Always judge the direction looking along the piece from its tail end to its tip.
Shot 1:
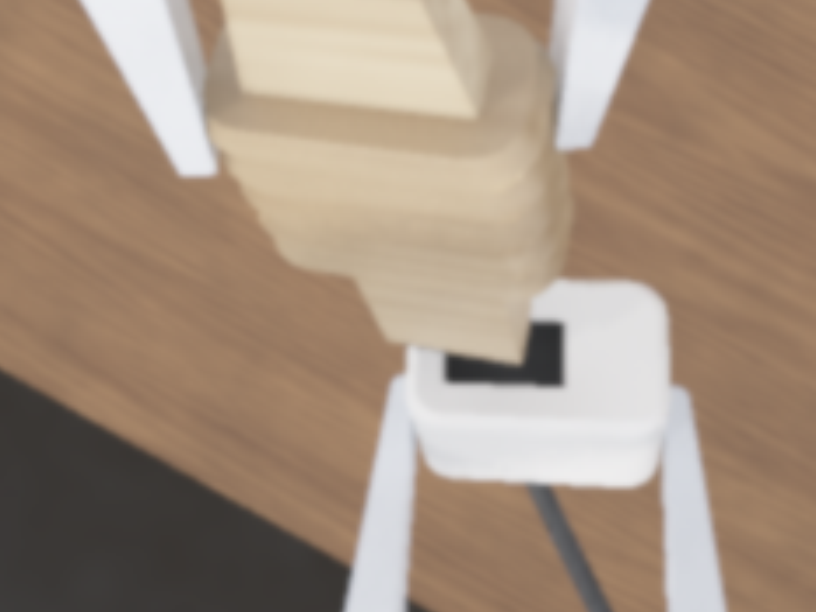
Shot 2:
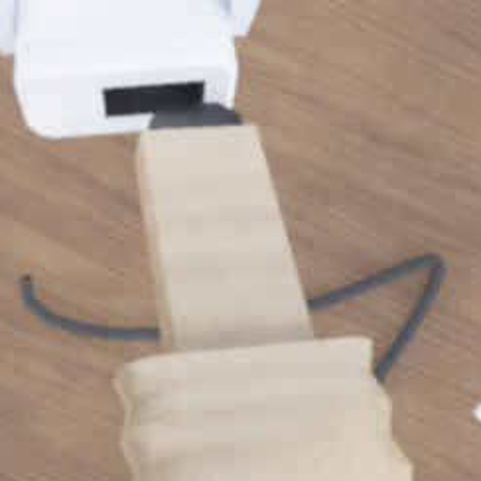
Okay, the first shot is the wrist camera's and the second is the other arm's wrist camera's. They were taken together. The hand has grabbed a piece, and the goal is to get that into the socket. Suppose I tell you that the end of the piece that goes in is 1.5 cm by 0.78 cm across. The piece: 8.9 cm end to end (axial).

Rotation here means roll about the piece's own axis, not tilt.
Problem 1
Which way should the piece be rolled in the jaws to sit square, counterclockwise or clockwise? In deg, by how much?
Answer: Counterclockwise, 17.2 degrees
